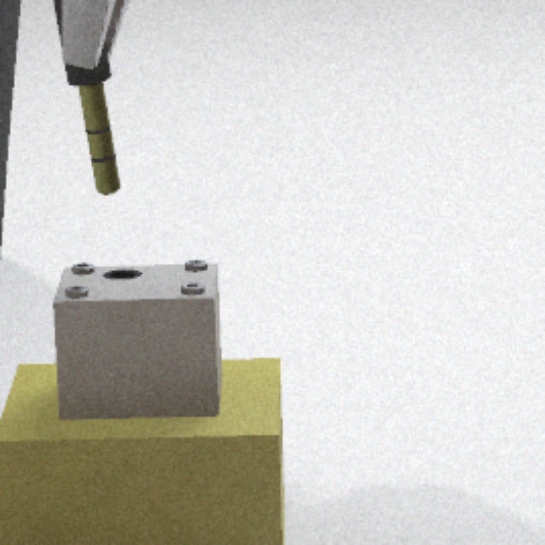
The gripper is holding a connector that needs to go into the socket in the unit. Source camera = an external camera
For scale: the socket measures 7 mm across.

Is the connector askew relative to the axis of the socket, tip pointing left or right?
Right

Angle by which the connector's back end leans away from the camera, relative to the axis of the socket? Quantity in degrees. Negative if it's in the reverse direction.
-5

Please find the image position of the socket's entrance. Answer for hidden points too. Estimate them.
(122, 274)

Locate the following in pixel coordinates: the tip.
(109, 191)

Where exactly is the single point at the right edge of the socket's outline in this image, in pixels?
(136, 274)

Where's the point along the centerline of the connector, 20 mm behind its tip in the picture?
(96, 117)

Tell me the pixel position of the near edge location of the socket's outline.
(122, 278)

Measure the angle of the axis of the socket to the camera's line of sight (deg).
75 degrees

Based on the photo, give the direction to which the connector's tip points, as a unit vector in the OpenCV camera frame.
[0.16, 0.92, 0.35]
